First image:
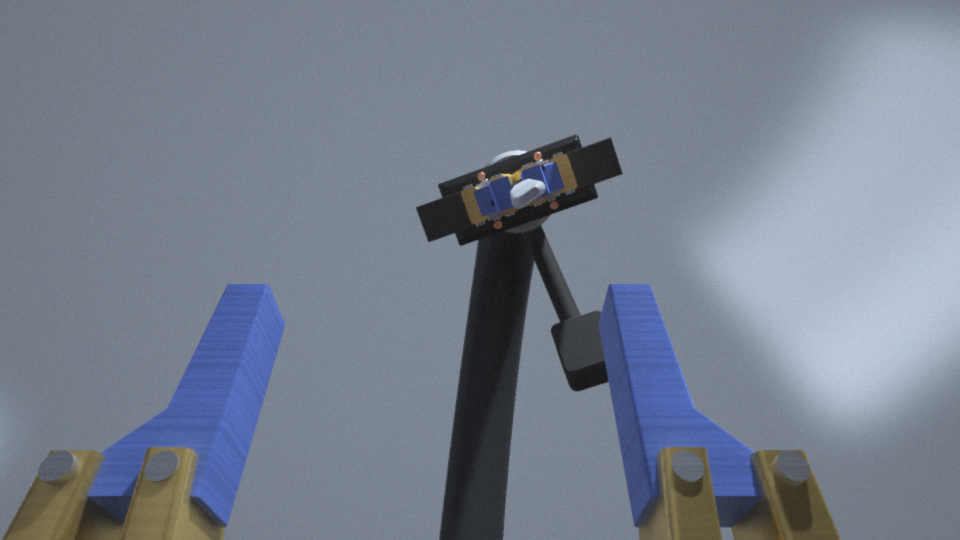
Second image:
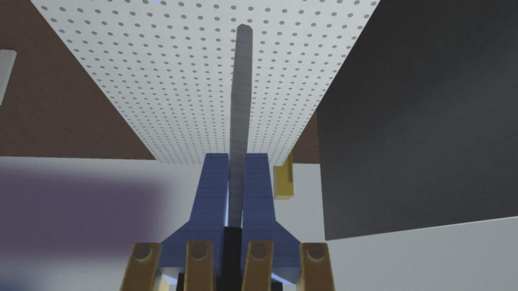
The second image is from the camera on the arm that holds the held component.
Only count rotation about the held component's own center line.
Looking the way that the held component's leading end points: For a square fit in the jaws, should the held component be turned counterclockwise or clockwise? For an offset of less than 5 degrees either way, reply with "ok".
counterclockwise
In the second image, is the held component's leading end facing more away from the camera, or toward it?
away
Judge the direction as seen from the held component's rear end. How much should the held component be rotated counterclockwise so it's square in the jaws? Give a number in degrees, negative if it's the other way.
16
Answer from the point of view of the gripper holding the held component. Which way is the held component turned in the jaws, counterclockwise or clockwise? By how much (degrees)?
clockwise, 16 degrees
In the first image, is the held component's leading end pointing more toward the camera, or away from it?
toward
